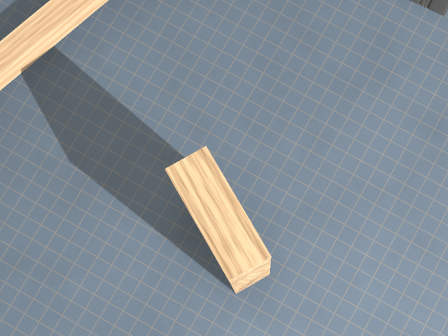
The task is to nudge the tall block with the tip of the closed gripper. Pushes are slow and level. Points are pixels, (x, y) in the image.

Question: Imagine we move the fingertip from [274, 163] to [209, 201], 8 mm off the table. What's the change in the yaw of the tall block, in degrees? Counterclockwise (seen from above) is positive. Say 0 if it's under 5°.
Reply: 28
